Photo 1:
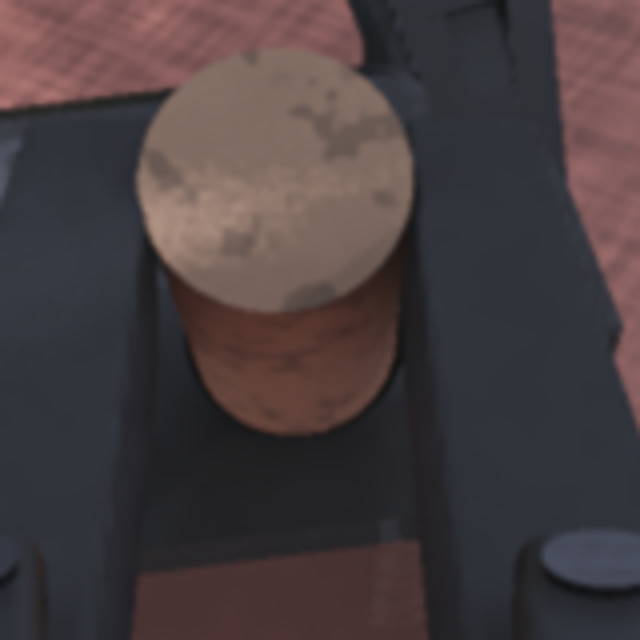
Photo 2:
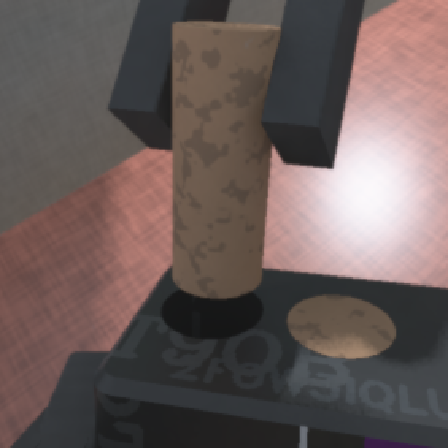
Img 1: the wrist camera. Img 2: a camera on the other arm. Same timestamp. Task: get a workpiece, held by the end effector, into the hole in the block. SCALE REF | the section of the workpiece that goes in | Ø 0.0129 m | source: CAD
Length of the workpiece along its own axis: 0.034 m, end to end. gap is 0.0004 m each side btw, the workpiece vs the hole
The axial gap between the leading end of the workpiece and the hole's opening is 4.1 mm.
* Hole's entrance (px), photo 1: (295, 327)
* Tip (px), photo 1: (294, 335)
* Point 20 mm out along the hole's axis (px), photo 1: (297, 237)
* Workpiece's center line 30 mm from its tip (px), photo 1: (277, 198)
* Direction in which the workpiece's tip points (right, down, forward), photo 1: [0.03, 0.30, 0.95]
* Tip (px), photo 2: (217, 274)
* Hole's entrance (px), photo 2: (212, 308)
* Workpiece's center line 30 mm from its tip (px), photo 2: (225, 55)
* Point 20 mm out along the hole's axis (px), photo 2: (212, 165)
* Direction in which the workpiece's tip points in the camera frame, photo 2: [-0.04, 0.99, 0.17]
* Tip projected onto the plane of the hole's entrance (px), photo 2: (217, 302)
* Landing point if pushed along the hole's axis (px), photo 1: (294, 352)

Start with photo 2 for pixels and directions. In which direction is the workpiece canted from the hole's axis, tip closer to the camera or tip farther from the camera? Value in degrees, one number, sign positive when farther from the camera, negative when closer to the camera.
0

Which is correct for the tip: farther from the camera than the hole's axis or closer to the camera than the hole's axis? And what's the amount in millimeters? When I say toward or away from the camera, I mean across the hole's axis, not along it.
Farther, 1.4 mm

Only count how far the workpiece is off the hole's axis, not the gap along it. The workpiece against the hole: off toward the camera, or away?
away

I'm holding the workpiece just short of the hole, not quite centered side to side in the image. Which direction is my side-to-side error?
Rightward.
